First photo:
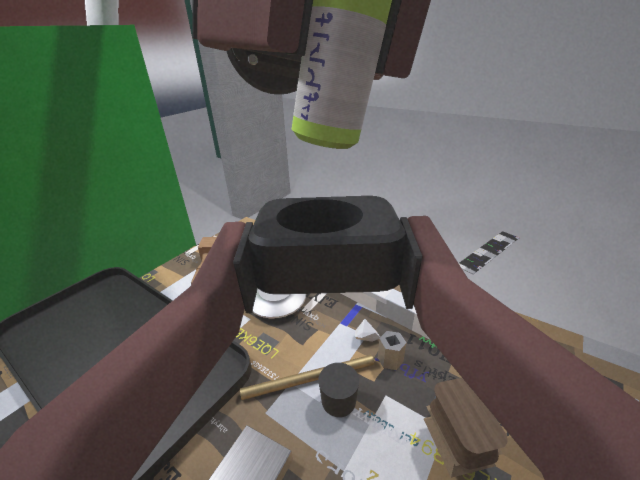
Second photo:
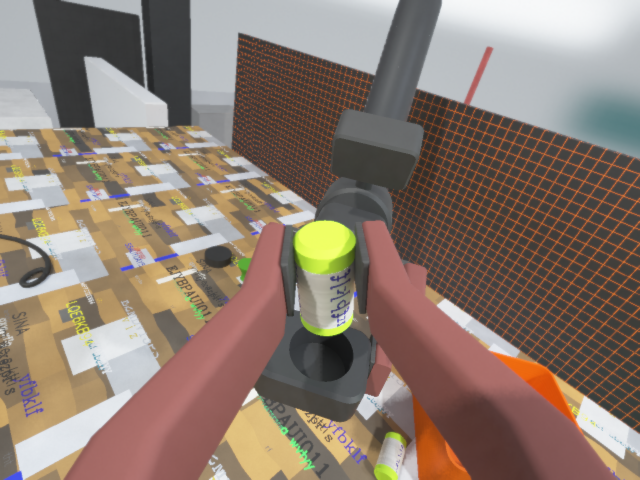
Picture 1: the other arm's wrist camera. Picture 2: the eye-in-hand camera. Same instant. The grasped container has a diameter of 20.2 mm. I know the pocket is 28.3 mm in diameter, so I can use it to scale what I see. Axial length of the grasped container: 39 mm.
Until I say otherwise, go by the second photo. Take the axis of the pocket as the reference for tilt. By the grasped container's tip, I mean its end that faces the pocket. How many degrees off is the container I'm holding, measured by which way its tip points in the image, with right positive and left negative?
13°
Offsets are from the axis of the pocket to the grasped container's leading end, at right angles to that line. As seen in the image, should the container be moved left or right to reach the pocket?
Right
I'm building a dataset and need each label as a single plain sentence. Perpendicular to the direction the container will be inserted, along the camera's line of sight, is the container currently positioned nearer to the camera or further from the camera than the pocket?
It is positioned nearer to the camera.
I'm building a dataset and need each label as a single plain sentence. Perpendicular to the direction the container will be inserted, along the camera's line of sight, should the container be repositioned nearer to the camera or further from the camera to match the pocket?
It should be repositioned further from the camera.
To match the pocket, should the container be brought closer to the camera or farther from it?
Farther
